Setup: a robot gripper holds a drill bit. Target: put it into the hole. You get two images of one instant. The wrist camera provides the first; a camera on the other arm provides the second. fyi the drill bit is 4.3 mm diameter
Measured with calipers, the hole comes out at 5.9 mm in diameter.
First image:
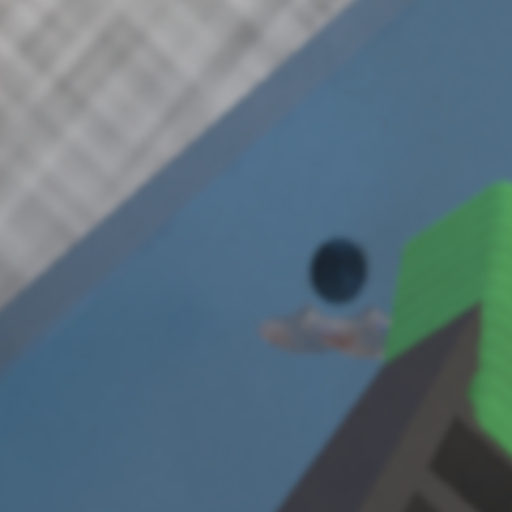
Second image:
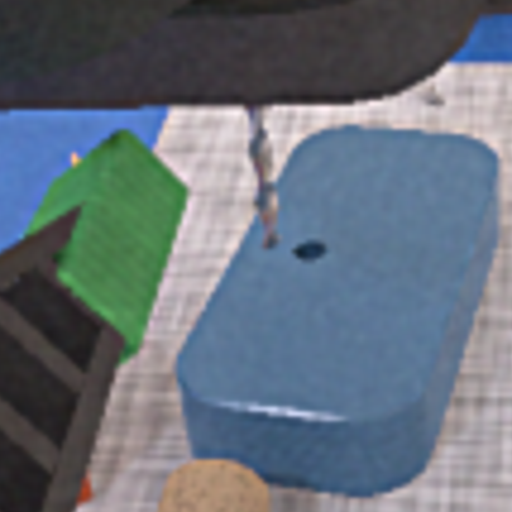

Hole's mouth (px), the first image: [340, 271]
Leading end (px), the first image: [279, 327]
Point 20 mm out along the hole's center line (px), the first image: [457, 271]
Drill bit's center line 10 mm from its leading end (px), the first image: [337, 330]
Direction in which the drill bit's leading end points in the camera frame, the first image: [-0.57, 0.13, 0.81]
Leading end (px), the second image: [271, 244]
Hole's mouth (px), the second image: [310, 249]
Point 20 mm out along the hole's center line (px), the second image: [300, 158]
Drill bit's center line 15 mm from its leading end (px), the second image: [262, 173]
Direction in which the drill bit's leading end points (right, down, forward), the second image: [0.06, 0.83, 0.55]
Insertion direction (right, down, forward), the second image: [0.06, 0.83, 0.55]
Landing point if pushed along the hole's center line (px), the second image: [275, 283]
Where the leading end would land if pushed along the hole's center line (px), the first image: [235, 325]
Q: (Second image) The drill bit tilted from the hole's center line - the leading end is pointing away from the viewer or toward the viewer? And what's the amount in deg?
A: 0°
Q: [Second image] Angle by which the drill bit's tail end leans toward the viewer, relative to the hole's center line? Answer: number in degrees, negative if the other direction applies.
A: 0
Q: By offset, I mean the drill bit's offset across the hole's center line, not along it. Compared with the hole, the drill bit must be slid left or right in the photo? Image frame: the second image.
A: Right
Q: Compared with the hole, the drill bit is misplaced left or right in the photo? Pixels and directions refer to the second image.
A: Left
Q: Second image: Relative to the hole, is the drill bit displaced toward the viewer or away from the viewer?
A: Toward the viewer
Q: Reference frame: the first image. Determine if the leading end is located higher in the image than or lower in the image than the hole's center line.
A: Lower
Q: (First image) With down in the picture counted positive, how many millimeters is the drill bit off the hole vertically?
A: 4.9 mm
